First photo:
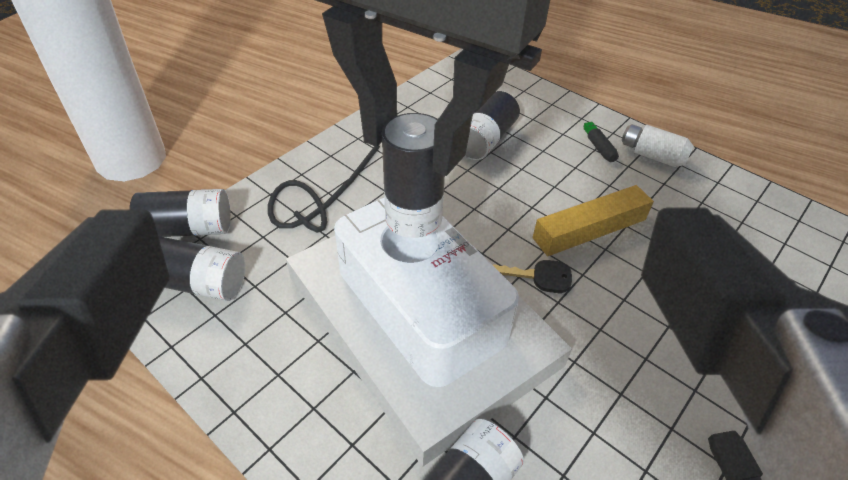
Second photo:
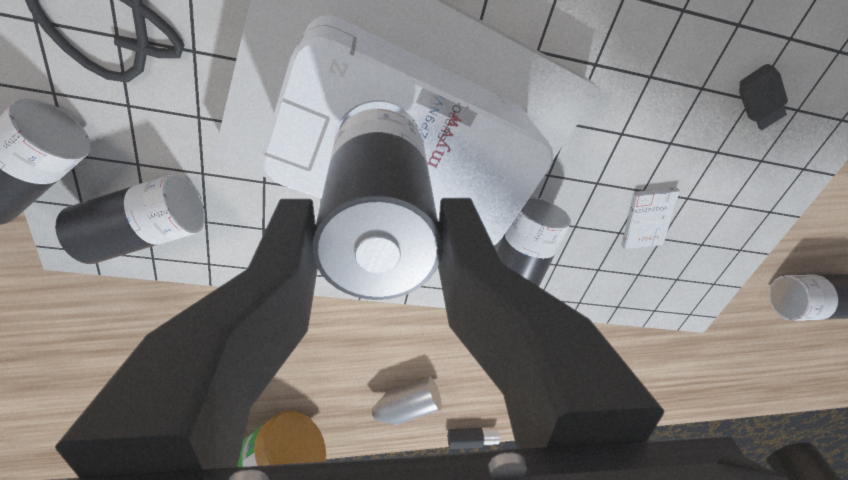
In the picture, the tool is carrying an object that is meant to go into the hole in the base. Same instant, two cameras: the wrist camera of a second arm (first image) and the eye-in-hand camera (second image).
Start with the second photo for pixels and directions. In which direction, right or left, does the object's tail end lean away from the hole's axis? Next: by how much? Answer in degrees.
left, 1 degree
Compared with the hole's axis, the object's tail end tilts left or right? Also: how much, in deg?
left, 1 degree
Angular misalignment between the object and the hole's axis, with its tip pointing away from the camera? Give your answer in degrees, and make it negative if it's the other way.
1
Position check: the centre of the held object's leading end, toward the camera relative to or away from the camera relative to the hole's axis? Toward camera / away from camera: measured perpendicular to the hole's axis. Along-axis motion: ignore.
toward
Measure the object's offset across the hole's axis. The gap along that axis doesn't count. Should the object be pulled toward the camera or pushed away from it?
pushed
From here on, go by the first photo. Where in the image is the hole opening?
(410, 239)
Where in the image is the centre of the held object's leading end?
(413, 217)
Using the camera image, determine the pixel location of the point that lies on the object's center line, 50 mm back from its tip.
(414, 148)
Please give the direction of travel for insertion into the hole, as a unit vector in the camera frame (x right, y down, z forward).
[-0.02, 0.67, 0.74]
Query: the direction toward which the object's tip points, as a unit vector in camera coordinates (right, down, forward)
[-0.01, 0.69, 0.72]
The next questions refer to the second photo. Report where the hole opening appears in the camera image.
(379, 144)
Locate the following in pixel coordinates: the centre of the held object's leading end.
(379, 152)
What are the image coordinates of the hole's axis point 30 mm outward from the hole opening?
(380, 181)
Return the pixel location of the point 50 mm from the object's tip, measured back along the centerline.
(378, 228)
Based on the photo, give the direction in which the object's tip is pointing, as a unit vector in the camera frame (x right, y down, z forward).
[-0.08, -0.58, 0.81]
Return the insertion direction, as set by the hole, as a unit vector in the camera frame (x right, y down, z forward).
[-0.09, -0.59, 0.80]
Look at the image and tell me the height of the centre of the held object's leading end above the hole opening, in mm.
15.3 mm
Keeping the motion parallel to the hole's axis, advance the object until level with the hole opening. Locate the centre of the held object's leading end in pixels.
(379, 135)
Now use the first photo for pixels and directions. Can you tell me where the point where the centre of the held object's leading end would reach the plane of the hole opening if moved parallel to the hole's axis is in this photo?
(413, 235)
